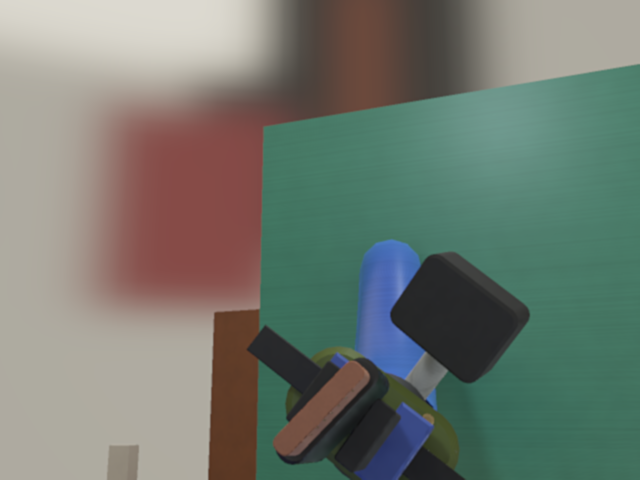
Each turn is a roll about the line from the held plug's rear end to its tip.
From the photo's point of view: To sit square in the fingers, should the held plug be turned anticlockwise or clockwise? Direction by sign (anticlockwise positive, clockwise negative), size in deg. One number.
+7.6
